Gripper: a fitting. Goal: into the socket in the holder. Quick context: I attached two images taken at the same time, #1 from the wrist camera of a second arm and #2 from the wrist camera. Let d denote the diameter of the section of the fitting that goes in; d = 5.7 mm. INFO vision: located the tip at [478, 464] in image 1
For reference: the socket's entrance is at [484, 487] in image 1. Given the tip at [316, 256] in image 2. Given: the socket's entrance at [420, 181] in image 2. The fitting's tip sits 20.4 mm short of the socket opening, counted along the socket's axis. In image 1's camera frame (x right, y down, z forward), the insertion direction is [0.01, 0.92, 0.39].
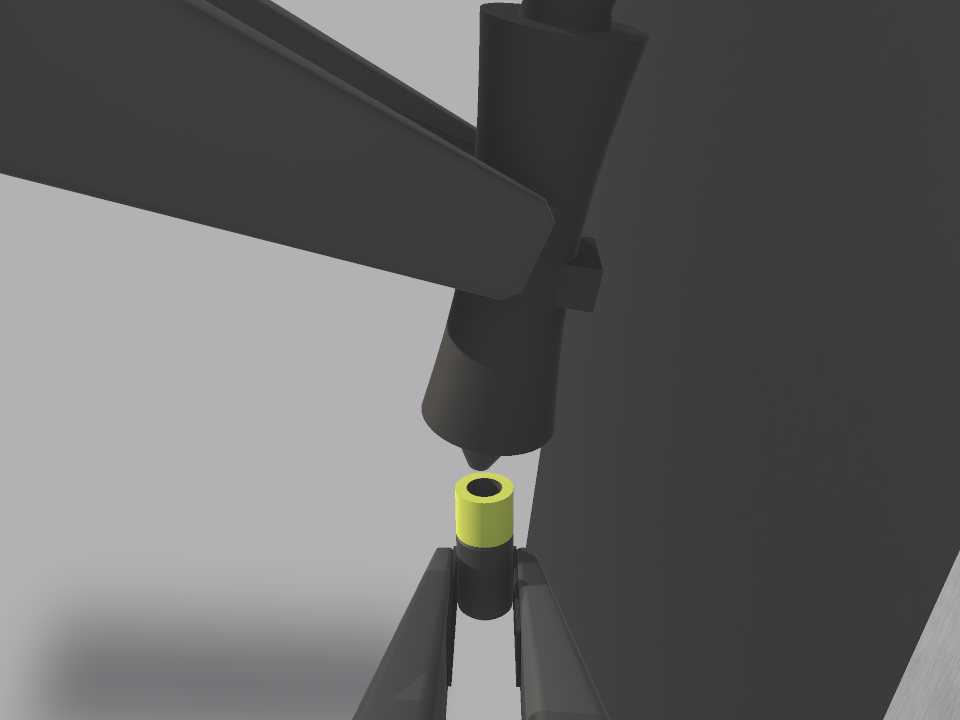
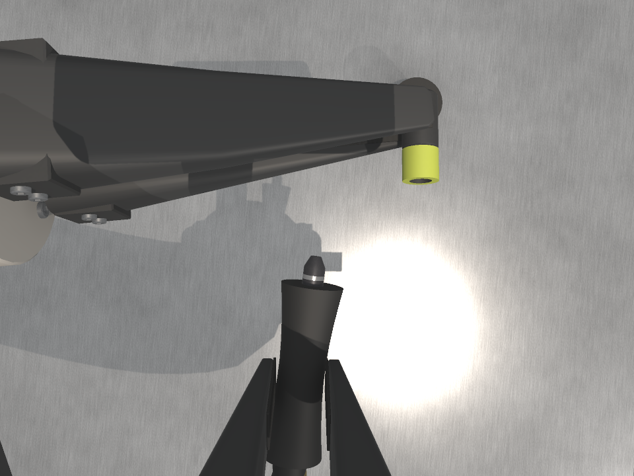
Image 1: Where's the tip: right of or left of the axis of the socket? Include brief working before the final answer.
Tip at [478, 464], socket at [484, 487]
Gap along the axis ≈ 20.4 mm
Pushed straight in, it lands at [480, 595]
Its miss has a component of 5.1 px left
Scale that way ≈ 6.63 px/mm
Offset = 5.1 / 6.63 = 0.8 mm
Final answer: Left
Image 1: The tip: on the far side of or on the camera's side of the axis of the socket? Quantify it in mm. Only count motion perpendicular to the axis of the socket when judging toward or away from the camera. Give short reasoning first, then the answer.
Image 1: tip at [478, 464], socket at [484, 487]
Image 2: tip at [316, 256], socket at [420, 181]
Let g be the gap along the axis, d the offset away from image 1's camera, and s the offset to the right in image 1
s ≈ -0.8 mm
In image 1 it looks 2.9 mm out along the axis: 0.85 g + 0.52 d = 2.9
In image 2 it looks -27.2 mm across the axis (right is positive): 0.98 d - 0.18 s = -27.2
Solving: g = 20.5 mm, d = -27.9 mm
Final answer: 27.9 mm to the camera's side
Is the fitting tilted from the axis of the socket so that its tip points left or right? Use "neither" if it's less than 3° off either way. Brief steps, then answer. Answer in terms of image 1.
Tip at [478, 464]
50 mm back along its center line: [557, 57]
If it were straight, that would be at [474, 43]
The difference has a component of 80.9 px right
At about 9.92 px/mm, that's 80.9 / 9.92 = 8.2 mm
Its tail end leans asin(8.2 / 50) = 9° that way, so its tip points left
Final answer: Left
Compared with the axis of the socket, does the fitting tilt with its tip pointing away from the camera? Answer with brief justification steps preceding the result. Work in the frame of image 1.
If it were straight, the fitting would be seen about 60° from end-on
It's seen about 54° from end-on
Its tail end leans 60 - 54 = 6° towards the camera, so its tip points away from the camera
Final answer: Yes
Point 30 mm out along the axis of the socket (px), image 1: [483, 317]
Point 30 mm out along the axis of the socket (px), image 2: [422, 294]
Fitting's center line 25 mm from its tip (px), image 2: [304, 350]
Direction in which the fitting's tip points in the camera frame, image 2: [0.13, -0.99, -0.05]
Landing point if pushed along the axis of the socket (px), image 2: [316, 179]
